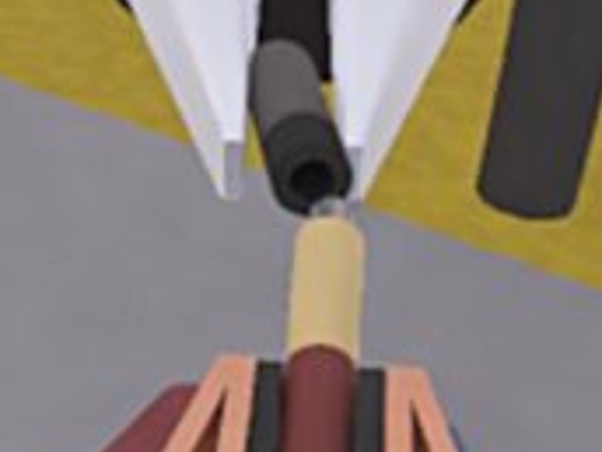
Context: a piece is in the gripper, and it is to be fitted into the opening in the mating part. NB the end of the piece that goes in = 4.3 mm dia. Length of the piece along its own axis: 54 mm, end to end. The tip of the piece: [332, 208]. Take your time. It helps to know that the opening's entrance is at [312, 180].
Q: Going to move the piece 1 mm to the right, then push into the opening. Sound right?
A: Not yet. That move goes the wrong way. Swing the piece's tail end 13 degrees to the right, pivoting on its tip. Shift the piece 1 mm to the left. Then slide it straight in.
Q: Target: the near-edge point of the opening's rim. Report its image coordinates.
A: [305, 161]
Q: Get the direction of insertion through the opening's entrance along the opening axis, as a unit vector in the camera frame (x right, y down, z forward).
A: [-0.17, -0.60, 0.78]
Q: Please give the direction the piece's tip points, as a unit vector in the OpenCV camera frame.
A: [0.05, -0.67, 0.74]
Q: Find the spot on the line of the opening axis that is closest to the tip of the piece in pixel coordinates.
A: [322, 209]
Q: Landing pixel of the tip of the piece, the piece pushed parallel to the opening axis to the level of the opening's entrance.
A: [322, 180]
